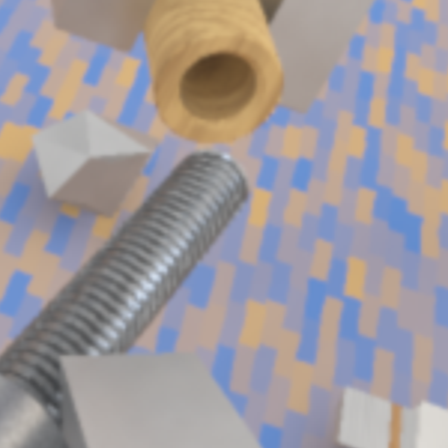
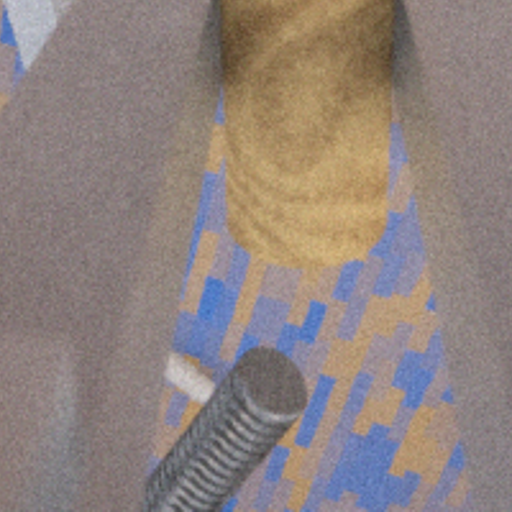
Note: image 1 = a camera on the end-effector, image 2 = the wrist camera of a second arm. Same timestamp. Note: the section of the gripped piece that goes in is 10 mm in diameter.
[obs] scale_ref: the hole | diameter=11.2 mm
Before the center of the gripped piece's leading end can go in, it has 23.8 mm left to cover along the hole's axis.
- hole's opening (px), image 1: (218, 91)
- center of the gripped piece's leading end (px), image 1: (214, 181)
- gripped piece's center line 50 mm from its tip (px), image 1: (17, 410)
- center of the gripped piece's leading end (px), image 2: (274, 380)
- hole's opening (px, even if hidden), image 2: (306, 218)
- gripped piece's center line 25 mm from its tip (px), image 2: (184, 493)
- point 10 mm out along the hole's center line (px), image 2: (306, 290)
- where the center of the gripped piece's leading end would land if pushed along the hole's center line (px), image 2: (273, 214)
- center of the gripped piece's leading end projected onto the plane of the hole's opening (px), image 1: (192, 86)
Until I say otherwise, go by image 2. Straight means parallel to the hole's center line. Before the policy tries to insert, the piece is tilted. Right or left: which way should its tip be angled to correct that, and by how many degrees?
Left, 29 degrees
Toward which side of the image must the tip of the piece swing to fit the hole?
Left
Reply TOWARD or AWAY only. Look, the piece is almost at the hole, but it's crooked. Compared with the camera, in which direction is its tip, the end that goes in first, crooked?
TOWARD
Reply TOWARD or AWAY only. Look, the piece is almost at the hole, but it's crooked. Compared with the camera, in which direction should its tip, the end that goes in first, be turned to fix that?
AWAY
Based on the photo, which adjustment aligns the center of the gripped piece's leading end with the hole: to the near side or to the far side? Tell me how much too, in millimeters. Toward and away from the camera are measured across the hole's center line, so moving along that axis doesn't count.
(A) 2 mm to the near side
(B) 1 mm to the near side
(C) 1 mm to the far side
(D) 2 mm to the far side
B
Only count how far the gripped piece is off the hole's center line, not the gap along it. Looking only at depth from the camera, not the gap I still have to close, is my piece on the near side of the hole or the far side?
It's on the far side.
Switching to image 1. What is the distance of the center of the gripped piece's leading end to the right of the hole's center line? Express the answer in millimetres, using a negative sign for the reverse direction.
-3
